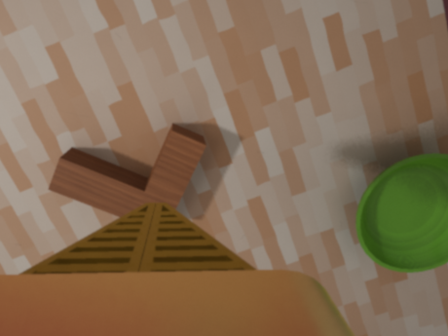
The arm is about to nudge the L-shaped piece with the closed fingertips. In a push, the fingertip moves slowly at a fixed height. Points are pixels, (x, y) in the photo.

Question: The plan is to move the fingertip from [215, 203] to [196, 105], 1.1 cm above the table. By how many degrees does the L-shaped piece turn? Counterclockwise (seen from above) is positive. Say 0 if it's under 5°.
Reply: 19
